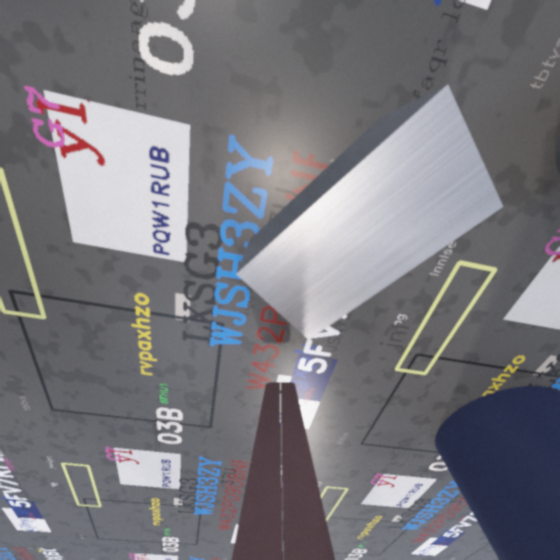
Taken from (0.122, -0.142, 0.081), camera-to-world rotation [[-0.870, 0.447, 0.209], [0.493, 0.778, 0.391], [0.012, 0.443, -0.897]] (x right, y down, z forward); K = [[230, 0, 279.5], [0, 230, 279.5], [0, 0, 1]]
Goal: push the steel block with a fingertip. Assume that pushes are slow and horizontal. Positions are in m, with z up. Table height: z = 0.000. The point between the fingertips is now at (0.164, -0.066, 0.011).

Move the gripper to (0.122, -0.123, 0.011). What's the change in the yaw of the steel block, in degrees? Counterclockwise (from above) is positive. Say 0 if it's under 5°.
-18
